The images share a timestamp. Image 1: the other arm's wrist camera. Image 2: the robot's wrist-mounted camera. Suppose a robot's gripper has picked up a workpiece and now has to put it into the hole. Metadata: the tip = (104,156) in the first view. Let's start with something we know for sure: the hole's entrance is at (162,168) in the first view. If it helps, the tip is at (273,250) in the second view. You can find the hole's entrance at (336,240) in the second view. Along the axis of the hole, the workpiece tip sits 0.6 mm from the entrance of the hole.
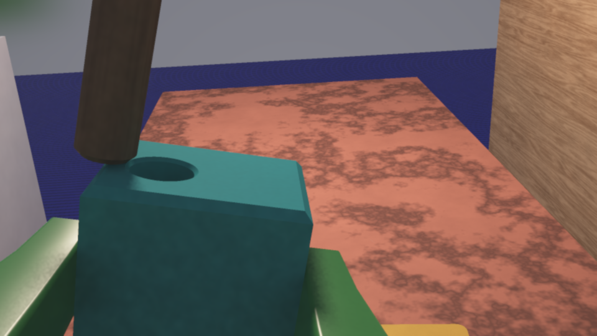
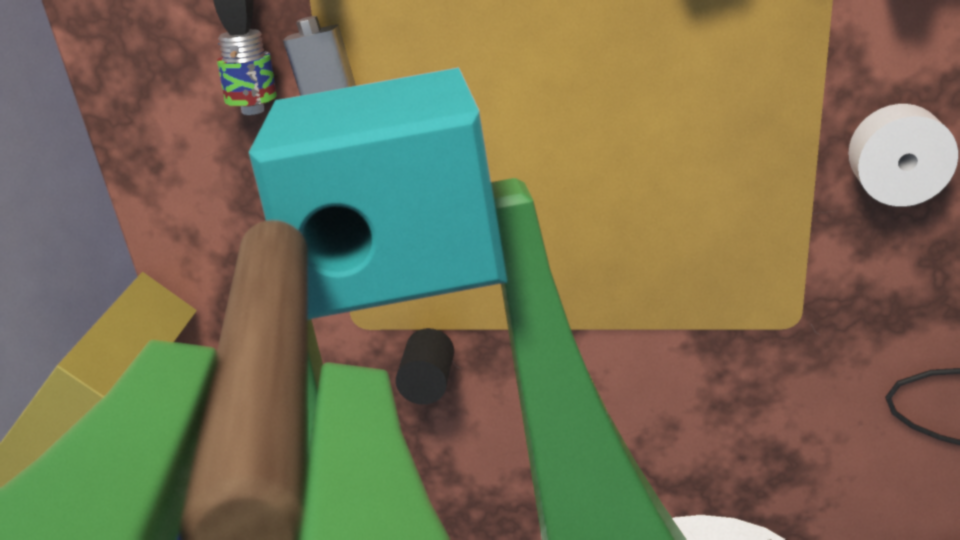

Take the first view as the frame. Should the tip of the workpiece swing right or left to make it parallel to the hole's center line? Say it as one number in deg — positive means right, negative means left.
4
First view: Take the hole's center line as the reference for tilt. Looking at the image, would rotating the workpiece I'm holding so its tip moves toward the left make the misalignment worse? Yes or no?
Yes
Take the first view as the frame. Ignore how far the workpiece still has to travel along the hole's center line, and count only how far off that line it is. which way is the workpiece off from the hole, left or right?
left
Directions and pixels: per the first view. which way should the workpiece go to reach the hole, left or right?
right
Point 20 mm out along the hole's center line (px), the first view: (174,36)
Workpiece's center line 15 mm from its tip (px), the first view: (119,58)
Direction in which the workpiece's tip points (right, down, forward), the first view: [-0.22, 0.93, 0.28]
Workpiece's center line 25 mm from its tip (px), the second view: (267,315)
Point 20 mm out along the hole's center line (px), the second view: (330,293)
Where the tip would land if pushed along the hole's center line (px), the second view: (274,248)
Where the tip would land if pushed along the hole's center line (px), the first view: (104,159)
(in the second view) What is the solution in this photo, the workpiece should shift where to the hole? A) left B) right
B
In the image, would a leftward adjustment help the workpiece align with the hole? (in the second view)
No
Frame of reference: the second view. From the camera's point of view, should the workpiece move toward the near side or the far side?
Toward the near side.
